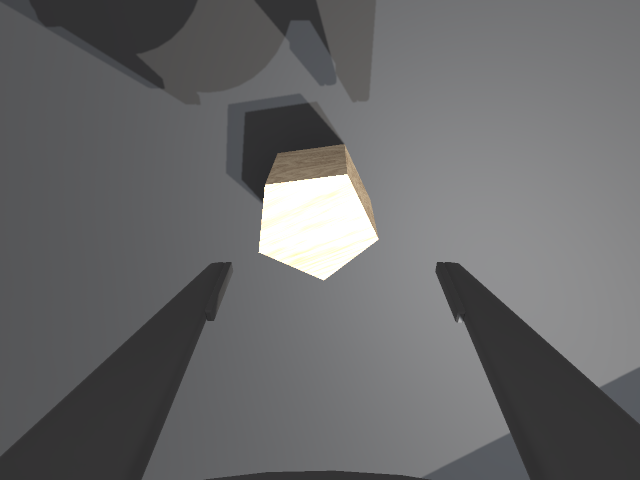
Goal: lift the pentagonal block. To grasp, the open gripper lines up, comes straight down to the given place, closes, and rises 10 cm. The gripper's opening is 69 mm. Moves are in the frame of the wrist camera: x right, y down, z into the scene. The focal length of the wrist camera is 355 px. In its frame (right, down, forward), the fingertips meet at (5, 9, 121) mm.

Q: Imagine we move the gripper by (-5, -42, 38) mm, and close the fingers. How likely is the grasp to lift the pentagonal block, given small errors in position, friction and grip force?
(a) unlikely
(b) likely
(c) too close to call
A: c

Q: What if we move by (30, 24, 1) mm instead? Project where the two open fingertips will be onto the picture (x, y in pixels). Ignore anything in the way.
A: (320, 335) and (523, 337)

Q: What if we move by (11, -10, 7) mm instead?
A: (268, 238) and (459, 237)

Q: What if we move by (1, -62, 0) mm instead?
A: (234, 86) and (437, 82)
